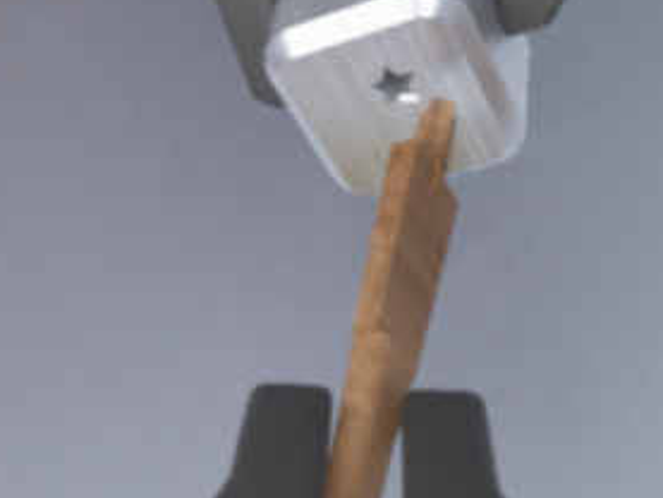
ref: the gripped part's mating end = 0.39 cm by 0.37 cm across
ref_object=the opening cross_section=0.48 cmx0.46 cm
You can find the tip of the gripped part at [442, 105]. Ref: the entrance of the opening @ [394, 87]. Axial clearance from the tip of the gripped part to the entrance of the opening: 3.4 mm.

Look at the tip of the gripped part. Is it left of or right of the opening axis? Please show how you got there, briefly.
Tip at [442, 105], opening at [394, 87]
Gap along the axis ≈ 3.4 mm
Pushed straight in, it lands at [444, 83]
Its miss has a component of 49.3 px right
Scale that way ≈ 9.71 px/mm
Offset = 49.3 / 9.71 = 5.1 mm
So: right
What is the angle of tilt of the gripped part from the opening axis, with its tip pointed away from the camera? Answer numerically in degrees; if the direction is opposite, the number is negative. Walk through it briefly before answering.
Tip at [442, 105]
30 mm back along its center line: [386, 346]
If it were straight, that would be at [418, 332]
The difference has a component of 20.2 px away from the camera
At about 7.23 px/mm, that's 20.2 / 7.23 = 2.8 mm
Its back end leans asin(2.8 / 30) = 5° that way, so its tip points toward the camera
So: -5
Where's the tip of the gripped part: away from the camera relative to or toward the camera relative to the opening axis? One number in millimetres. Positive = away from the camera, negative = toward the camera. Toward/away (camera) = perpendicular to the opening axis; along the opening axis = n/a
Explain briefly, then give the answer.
Tip at [442, 105], opening at [394, 87]
Gap along the axis ≈ 3.4 mm
Pushed straight in, it lands at [444, 83]
Its miss has a component of 9.4 px toward the camera
Scale that way ≈ 7.72 px/mm
Offset = 9.4 / 7.72 = 1.2 mm
So: -1.2
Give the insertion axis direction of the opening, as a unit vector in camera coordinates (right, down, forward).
[0.11, -0.80, 0.59]
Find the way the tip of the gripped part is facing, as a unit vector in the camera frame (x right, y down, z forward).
[0.20, -0.84, 0.51]
